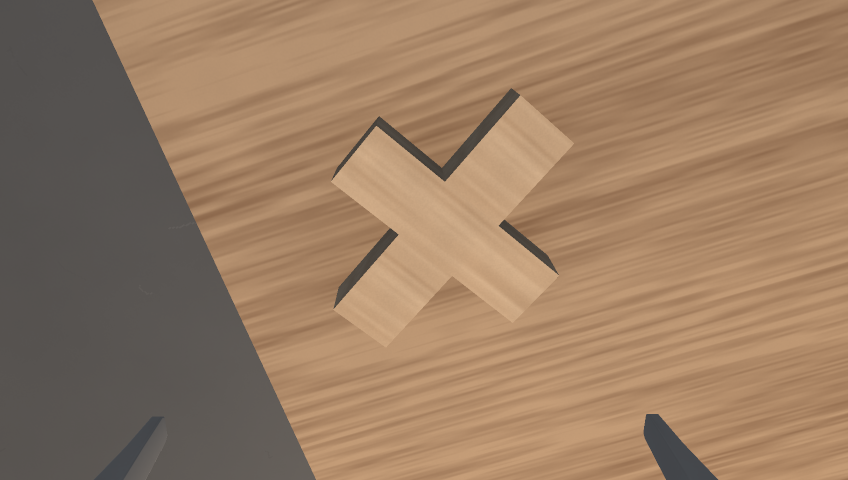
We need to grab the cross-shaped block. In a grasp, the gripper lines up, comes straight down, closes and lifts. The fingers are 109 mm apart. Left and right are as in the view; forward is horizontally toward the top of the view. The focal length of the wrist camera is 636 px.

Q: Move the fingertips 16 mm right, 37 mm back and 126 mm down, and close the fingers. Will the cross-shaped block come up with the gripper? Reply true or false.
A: false

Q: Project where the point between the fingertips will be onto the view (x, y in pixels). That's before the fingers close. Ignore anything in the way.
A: [445, 317]

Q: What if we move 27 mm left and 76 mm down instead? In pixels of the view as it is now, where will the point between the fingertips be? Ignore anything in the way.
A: [328, 287]

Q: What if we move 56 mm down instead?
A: [407, 314]
